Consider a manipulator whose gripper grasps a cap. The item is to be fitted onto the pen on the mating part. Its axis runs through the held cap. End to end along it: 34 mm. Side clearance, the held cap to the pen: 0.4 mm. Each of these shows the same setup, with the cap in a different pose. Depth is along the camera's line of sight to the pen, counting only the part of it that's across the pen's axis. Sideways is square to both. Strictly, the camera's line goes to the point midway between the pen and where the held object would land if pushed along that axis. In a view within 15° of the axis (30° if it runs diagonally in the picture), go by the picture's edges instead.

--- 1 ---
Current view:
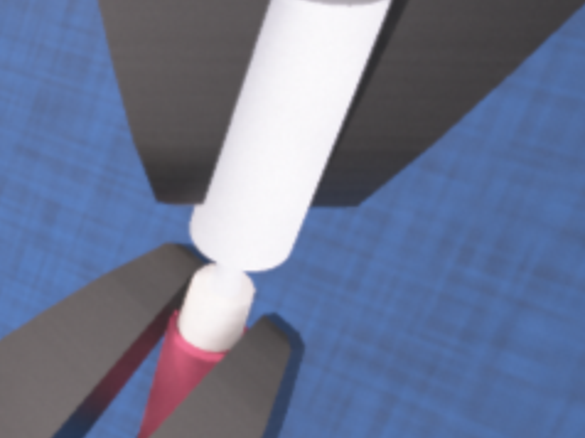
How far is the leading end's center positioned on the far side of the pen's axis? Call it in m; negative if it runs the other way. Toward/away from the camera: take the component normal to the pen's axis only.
0.0000
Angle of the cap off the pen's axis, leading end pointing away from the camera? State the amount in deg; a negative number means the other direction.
0.0
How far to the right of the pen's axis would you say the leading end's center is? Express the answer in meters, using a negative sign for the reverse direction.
0.0000
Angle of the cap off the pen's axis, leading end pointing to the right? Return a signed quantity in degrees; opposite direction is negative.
0.0
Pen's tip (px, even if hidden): (233, 255)
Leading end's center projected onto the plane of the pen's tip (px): (233, 255)

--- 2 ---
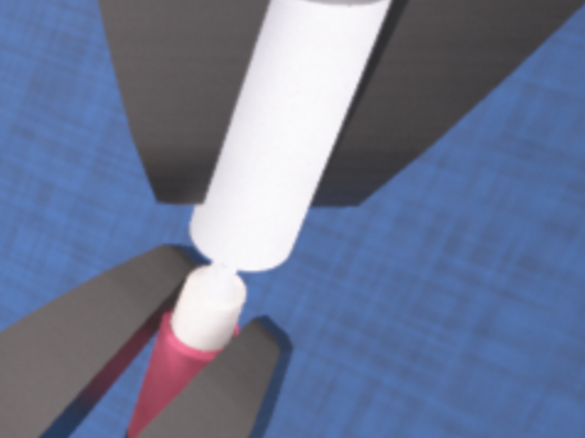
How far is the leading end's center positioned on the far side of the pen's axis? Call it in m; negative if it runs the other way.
-0.0015
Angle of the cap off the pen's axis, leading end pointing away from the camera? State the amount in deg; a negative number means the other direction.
-1.5
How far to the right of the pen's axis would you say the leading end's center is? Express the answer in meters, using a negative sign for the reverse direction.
+0.0004
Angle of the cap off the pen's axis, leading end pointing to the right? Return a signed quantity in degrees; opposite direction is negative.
+2.0
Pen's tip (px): (226, 260)
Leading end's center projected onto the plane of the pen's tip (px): (227, 268)
